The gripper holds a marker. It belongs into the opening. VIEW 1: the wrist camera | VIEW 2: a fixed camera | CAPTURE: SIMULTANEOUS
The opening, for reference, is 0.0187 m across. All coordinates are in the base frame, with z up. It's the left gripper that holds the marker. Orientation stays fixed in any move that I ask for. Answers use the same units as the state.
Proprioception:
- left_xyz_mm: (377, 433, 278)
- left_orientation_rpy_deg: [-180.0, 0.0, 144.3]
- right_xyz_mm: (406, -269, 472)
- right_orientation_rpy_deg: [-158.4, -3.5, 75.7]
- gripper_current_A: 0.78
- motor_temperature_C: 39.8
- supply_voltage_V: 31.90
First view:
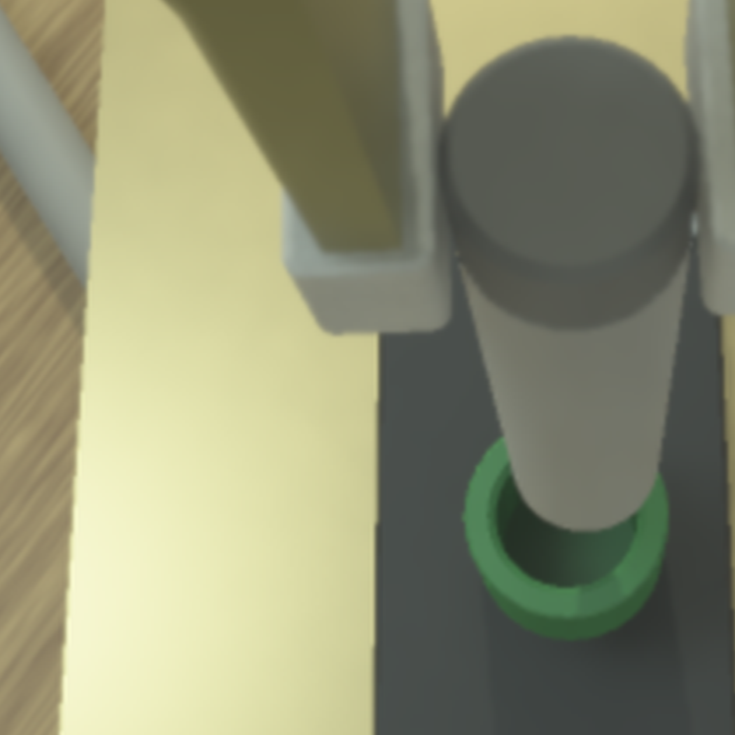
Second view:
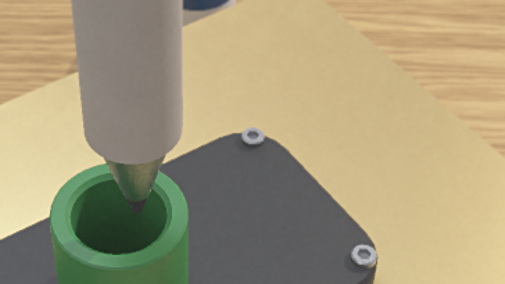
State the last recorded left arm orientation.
[-180.0, 0.0, 144.3]

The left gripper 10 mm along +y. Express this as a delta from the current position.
(0, 10, 0)

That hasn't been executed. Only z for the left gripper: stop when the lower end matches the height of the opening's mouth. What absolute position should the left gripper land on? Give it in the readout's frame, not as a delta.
(377, 433, 276)
